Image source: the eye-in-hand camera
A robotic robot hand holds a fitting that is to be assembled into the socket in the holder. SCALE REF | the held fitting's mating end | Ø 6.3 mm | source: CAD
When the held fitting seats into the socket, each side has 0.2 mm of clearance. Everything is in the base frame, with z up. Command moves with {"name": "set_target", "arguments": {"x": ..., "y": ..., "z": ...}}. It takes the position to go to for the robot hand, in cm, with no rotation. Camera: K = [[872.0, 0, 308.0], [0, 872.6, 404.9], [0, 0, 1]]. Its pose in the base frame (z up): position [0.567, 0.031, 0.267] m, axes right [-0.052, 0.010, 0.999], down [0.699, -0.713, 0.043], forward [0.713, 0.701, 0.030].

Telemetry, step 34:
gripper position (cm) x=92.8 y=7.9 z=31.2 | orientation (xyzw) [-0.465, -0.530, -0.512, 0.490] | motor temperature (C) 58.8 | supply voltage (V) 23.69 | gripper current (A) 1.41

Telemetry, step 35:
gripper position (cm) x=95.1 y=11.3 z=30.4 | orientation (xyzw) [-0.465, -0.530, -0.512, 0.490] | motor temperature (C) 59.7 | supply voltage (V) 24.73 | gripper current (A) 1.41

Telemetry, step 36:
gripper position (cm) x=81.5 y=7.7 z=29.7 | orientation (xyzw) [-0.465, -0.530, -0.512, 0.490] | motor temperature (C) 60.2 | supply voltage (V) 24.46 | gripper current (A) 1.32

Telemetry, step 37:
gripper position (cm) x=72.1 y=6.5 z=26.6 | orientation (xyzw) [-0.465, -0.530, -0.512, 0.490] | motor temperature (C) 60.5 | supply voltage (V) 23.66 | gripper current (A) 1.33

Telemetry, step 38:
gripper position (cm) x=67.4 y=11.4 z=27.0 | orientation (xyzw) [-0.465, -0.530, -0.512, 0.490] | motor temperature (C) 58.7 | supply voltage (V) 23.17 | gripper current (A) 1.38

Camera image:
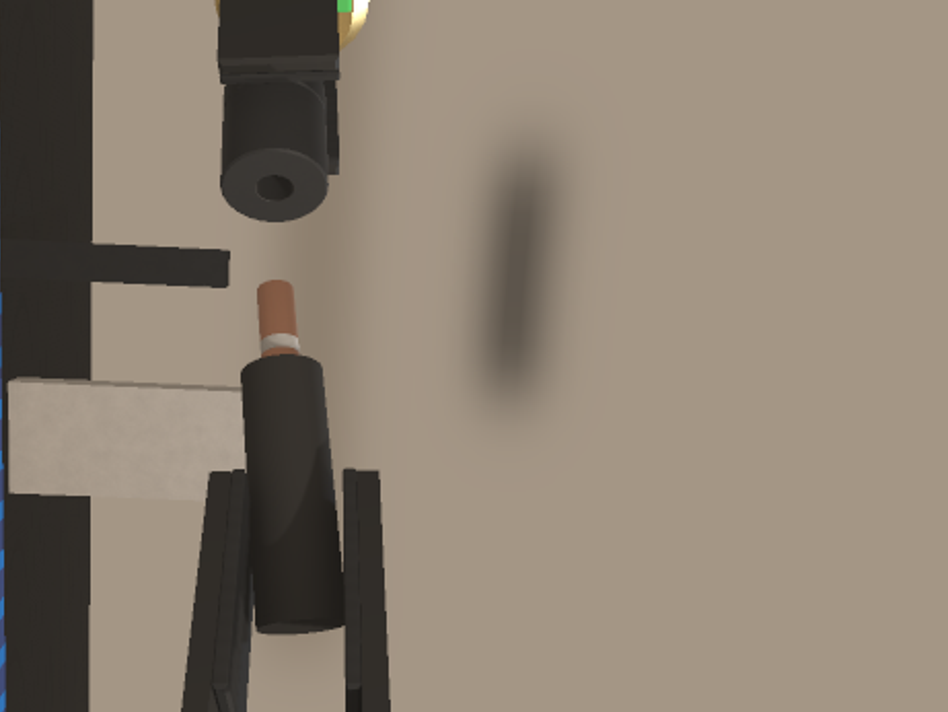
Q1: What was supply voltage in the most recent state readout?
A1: 23.17 V

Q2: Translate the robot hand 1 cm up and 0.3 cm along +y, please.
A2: {"name": "set_target", "arguments": {"x": 67.4, "y": 11.7, "z": 28.0}}

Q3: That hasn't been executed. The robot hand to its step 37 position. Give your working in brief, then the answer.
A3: Now at x=67.4 y=11.4 z=27.0
Move by x=4.7 y=-4.9 z=-0.4
x: 67.4 + 4.7 = 72.1
y: 11.4 - 4.9 = 6.5
z: 27.0 - 0.4 = 26.6
=> {"name": "set_target", "arguments": {"x": 72.1, "y": 6.5, "z": 26.6}}
